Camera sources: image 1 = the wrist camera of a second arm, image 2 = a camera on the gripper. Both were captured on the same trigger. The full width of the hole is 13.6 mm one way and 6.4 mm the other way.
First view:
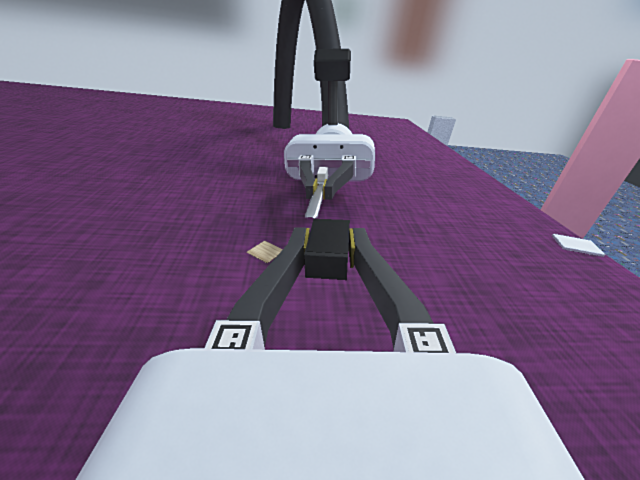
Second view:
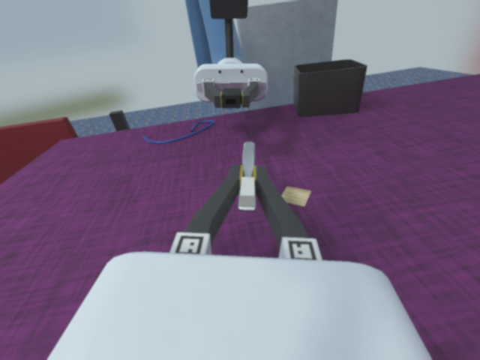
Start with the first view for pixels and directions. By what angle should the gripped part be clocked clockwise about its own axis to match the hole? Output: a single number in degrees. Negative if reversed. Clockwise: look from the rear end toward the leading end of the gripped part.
-0.9
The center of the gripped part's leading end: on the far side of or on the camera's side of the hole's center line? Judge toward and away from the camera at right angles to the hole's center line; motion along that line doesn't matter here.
far side
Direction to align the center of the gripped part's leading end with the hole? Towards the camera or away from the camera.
towards
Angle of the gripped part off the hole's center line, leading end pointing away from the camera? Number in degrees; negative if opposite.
-0.1
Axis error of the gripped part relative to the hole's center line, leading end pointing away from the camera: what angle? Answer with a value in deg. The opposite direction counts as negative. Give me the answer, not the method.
-0.1
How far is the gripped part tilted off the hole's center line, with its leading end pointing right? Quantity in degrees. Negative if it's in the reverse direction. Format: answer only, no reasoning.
-0.9
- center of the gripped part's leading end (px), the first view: (310, 218)
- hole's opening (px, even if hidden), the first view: (331, 229)
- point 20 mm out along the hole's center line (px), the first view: (333, 215)
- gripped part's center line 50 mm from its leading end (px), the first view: (317, 194)
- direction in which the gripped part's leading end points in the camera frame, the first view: [-0.12, 0.54, -0.84]
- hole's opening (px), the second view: (230, 101)
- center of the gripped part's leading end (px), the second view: (249, 142)
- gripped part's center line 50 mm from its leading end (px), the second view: (248, 167)
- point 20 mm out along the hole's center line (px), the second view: (229, 106)
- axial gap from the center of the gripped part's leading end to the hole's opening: 60.5 mm
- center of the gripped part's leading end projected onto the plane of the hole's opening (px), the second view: (249, 122)
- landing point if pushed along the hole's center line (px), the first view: (298, 260)
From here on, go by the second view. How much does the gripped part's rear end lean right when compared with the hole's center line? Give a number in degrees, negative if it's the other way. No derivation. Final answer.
-0.8
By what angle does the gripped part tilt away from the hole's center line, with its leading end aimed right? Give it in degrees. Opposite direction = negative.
0.8
